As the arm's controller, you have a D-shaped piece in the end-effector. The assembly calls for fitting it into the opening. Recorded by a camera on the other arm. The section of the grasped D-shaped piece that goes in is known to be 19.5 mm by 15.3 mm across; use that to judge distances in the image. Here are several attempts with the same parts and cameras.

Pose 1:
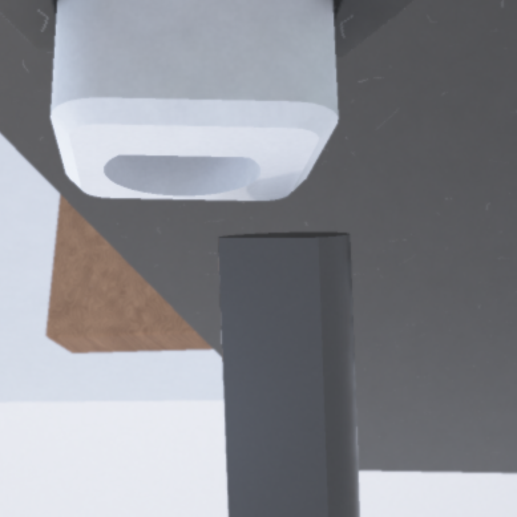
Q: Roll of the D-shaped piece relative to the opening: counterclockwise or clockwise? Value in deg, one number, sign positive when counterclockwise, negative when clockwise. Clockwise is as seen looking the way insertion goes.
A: 35
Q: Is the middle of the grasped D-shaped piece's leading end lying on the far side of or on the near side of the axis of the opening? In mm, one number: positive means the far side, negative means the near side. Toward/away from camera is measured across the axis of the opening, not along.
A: 11
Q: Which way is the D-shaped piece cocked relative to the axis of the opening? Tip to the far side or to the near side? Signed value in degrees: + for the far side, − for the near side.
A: -17
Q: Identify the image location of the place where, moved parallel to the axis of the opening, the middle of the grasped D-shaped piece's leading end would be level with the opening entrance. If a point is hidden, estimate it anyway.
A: [282, 194]

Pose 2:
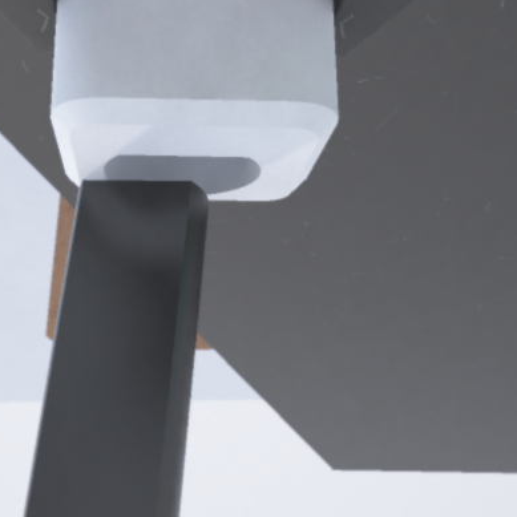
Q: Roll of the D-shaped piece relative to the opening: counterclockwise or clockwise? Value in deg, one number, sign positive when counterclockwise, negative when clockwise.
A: 12
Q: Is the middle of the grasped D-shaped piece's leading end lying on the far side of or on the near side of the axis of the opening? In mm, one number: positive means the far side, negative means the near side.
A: 7
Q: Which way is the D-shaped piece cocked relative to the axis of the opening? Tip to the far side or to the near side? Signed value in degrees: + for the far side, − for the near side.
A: 10
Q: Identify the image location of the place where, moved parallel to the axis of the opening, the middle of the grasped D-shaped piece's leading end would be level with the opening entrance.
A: [144, 187]

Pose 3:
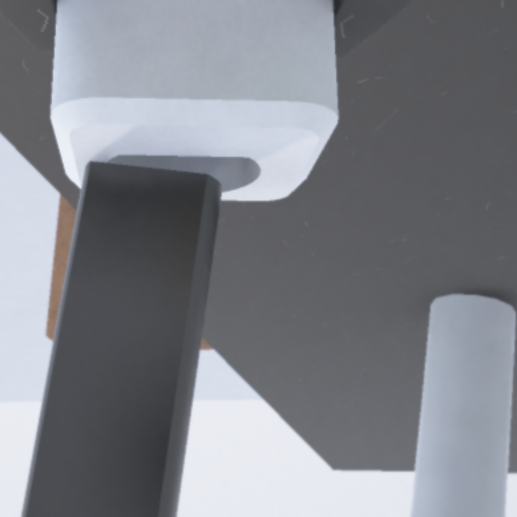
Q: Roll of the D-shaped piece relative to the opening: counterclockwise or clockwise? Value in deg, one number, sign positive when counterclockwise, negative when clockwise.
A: 7
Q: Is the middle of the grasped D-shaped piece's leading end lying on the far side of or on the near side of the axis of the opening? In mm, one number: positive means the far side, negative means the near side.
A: -1
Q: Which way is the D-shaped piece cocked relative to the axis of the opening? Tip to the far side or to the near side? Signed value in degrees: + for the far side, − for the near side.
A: -2
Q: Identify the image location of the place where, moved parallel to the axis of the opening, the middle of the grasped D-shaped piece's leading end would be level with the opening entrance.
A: [153, 169]

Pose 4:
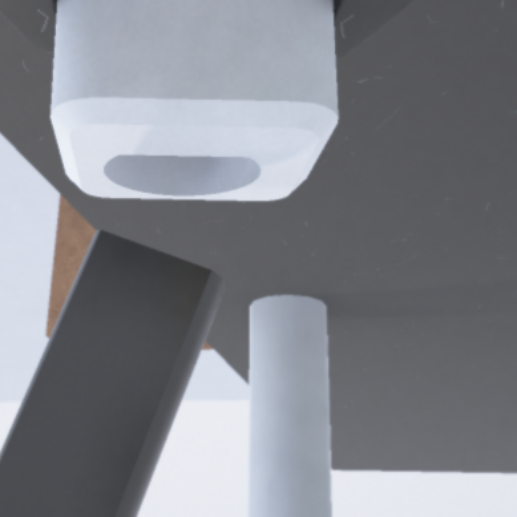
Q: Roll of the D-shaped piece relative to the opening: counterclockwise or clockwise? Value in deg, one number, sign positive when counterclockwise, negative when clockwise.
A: 8
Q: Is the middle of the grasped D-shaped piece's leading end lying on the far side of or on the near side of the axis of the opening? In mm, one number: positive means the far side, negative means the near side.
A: 1
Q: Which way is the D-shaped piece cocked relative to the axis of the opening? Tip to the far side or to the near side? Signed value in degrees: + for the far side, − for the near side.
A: -1
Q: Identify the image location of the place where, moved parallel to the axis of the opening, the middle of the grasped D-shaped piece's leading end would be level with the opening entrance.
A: [161, 173]

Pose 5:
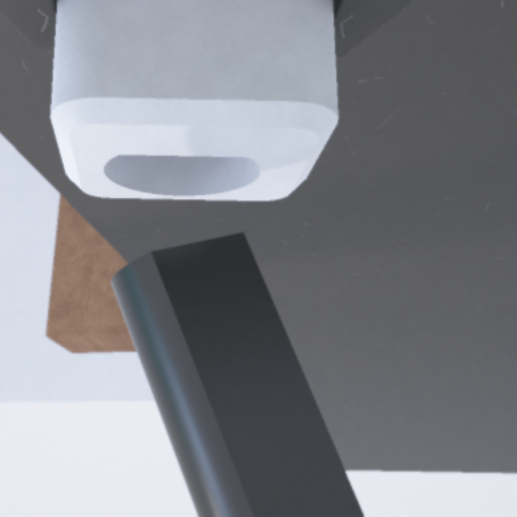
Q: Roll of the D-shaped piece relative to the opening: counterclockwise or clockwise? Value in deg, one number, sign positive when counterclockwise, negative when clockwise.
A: -31
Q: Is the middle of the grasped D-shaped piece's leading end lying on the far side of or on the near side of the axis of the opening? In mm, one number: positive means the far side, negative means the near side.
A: 0
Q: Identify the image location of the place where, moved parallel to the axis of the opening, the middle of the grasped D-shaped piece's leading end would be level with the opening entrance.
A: [178, 171]
